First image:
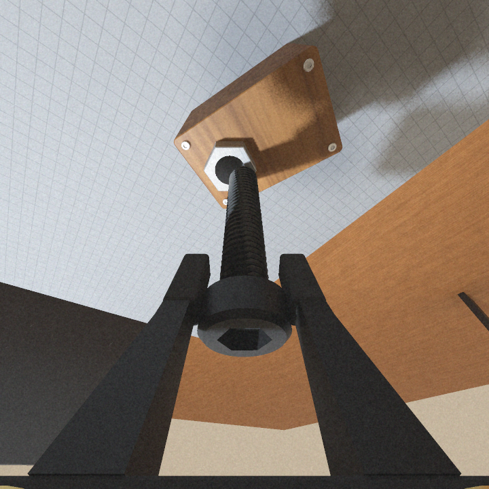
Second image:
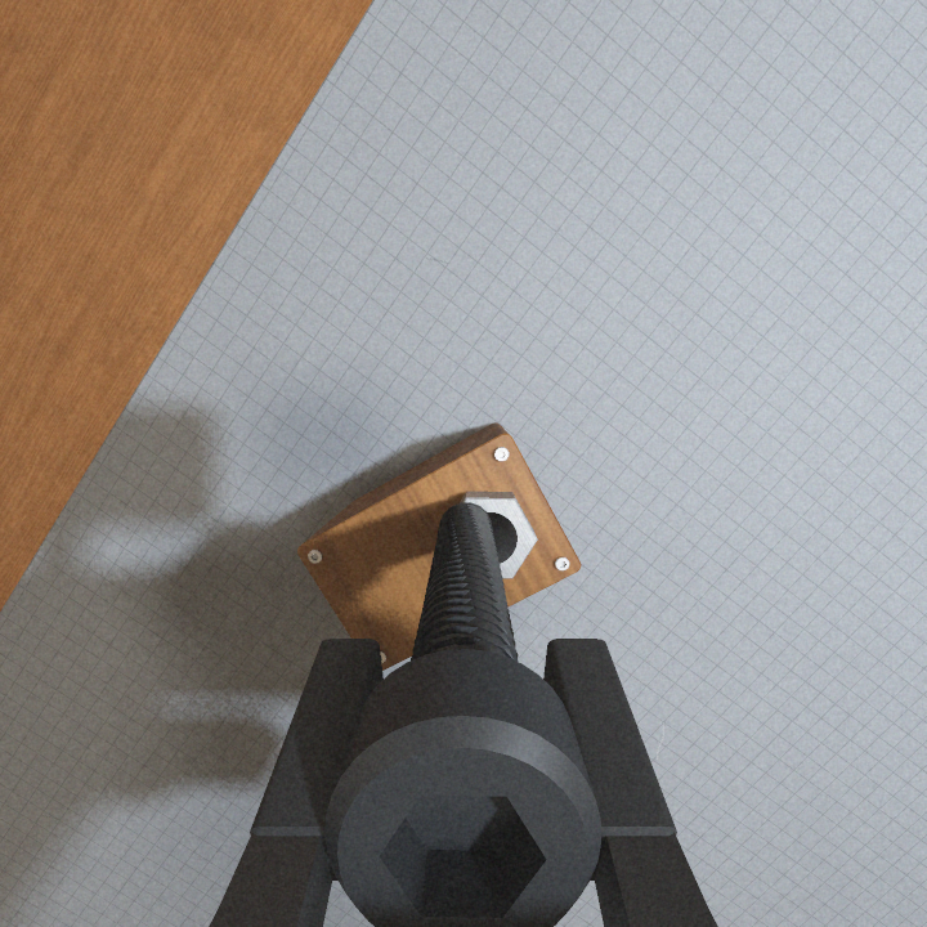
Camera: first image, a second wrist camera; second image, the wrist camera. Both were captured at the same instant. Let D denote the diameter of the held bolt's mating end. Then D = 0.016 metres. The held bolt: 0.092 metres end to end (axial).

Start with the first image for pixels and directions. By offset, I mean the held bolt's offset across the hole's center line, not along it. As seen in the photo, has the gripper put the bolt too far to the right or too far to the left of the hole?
It has put it too far to the right.
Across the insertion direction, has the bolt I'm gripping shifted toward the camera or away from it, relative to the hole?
It has shifted away from the camera.
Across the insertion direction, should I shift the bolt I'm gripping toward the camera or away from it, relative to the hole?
I should shift it toward the camera.
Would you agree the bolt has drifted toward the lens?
No
